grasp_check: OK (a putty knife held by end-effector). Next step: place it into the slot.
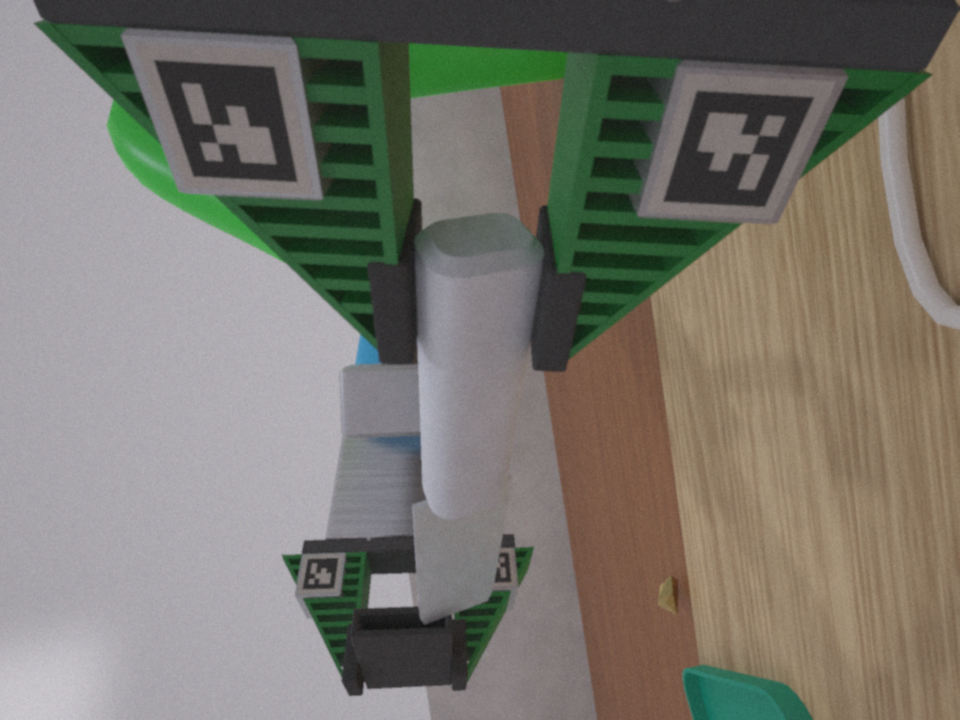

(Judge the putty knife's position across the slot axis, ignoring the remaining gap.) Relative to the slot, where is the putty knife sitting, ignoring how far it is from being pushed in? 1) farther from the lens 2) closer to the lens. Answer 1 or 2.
1
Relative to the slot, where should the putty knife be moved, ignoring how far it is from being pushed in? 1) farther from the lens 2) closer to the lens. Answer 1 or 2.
2
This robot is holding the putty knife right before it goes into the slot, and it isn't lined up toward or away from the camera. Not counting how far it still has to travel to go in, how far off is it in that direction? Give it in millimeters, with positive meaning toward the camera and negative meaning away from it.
-0.7 mm
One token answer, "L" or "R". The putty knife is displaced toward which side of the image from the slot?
R
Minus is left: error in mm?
17.8 mm
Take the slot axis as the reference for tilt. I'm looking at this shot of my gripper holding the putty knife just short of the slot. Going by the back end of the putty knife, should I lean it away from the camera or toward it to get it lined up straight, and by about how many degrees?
Away from the camera, 2°
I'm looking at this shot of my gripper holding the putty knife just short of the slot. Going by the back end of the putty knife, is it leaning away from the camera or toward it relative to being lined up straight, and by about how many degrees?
Toward the camera, 2°
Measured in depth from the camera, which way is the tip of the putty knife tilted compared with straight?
Away from the camera
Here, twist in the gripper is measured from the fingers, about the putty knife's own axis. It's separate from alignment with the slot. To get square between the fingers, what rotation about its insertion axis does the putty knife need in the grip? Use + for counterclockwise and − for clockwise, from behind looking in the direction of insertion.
-23°
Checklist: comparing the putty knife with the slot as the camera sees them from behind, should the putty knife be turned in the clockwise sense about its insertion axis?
Yes
